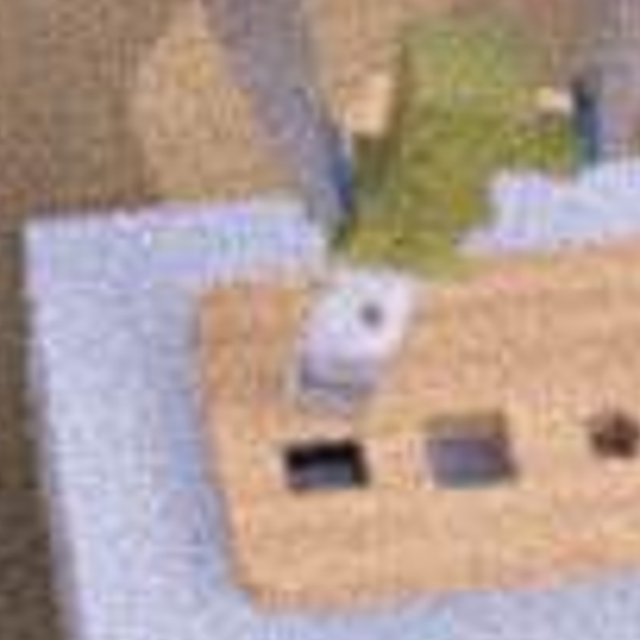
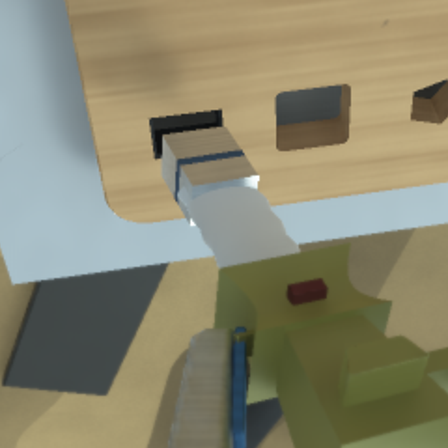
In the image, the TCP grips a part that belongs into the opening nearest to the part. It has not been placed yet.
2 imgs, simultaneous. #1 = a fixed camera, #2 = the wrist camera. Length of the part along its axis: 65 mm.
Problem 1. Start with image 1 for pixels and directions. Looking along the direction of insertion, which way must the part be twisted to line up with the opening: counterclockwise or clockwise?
counterclockwise

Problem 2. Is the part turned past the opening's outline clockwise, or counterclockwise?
clockwise

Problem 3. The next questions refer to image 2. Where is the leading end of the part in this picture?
[192, 149]

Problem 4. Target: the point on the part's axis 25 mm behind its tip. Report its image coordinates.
[256, 253]

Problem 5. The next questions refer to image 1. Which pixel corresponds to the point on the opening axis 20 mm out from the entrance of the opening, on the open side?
[335, 385]

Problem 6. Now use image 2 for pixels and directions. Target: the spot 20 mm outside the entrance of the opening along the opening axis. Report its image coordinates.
[205, 224]

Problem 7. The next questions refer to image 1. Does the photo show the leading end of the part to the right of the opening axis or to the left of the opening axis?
left

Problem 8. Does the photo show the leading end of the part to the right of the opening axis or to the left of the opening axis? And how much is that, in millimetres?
left, 1 mm

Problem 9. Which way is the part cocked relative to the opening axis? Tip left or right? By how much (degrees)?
left, 11°

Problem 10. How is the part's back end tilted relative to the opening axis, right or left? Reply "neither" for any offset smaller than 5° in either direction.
right

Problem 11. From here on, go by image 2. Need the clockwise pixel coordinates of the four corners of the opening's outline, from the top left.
[152, 120], [218, 112], [221, 148], [157, 156]

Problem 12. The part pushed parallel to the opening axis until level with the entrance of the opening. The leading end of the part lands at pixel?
[184, 110]

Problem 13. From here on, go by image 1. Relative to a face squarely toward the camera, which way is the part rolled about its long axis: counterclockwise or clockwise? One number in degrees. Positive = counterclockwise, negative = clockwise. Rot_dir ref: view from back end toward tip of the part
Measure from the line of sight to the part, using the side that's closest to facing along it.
20

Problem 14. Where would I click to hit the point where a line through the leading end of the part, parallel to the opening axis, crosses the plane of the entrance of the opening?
[318, 436]

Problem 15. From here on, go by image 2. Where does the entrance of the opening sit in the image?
[187, 134]

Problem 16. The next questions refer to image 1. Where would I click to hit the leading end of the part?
[323, 400]

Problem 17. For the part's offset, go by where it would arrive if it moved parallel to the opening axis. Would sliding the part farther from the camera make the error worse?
Yes

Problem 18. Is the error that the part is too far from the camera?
Yes

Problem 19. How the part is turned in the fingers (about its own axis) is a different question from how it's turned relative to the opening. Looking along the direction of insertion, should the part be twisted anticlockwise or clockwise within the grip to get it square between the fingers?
anticlockwise

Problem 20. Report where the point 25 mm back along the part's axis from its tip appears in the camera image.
[376, 281]

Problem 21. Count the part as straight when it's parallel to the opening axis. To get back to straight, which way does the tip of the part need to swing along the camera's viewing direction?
Away from the camera

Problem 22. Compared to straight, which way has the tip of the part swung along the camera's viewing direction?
Toward the camera

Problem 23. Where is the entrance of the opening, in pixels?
[325, 465]

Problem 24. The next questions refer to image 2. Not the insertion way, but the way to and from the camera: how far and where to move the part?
5 mm farther from the camera

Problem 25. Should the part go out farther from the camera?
Yes
